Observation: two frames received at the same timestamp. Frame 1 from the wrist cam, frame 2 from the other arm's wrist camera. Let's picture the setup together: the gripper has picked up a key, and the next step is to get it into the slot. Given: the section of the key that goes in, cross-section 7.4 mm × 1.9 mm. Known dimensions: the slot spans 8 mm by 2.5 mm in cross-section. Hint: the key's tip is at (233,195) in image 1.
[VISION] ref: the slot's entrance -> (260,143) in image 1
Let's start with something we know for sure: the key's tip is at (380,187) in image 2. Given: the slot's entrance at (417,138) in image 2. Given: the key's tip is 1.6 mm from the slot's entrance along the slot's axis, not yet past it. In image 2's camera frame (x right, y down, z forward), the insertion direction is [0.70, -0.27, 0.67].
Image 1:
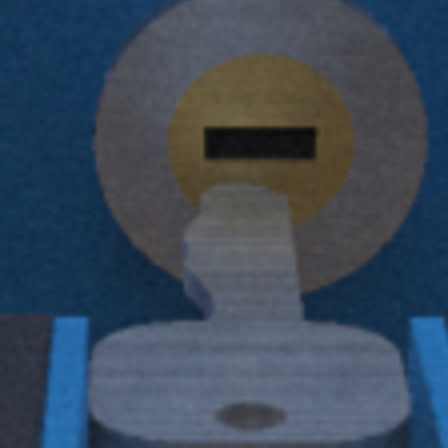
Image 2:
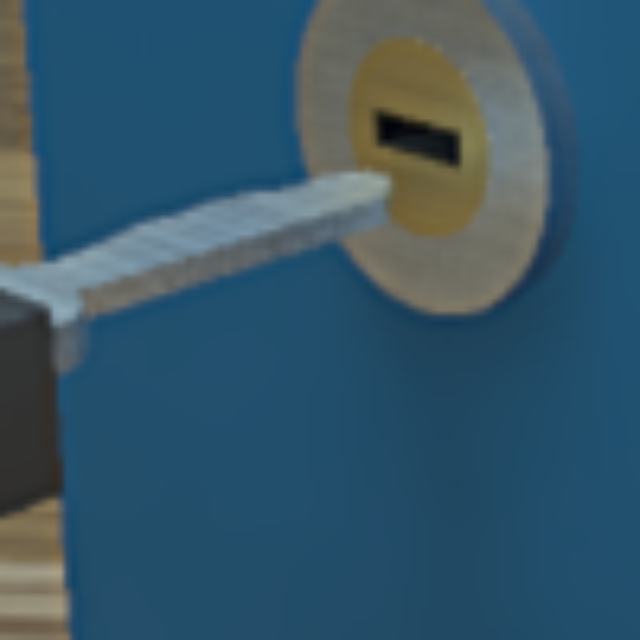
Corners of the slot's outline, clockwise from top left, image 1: (204,126), (317,126), (316,159), (204,159)
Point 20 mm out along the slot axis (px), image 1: (271,235)
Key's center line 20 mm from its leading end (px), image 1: (240,293)
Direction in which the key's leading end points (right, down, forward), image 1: [0.01, -0.25, 0.97]
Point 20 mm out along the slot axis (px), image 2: (180,209)
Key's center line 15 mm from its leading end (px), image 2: (204,241)
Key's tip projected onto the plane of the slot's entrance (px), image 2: (398,182)
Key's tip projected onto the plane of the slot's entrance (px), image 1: (232,188)
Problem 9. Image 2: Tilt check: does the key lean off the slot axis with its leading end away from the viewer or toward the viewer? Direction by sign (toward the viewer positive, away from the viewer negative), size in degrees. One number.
0
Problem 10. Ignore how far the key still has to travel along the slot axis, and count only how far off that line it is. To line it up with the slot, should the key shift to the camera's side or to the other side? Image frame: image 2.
the camera's side
